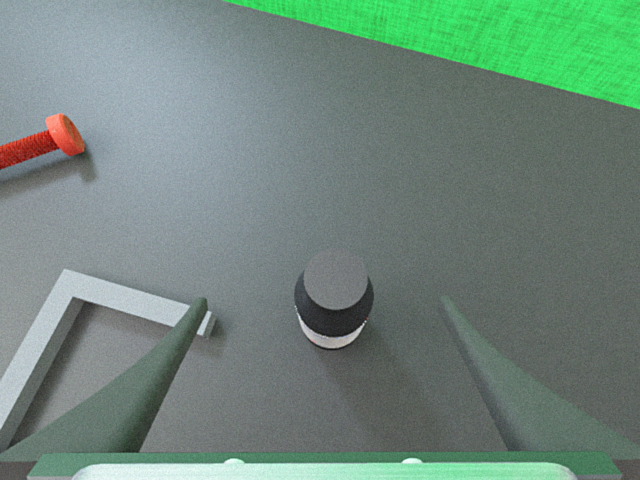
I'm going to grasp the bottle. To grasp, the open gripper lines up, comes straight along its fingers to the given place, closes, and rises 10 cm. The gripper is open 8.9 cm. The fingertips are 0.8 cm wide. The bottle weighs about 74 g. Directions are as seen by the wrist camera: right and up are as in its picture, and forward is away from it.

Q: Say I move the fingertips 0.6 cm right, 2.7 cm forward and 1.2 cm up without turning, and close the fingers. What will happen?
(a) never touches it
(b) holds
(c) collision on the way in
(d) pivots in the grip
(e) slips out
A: b

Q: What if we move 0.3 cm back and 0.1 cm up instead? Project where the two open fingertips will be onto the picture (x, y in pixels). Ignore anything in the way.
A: (205, 301) and (440, 300)

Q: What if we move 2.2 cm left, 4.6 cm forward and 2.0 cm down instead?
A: (191, 328) and (366, 327)

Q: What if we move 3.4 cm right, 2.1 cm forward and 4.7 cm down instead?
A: (297, 401) and (500, 400)
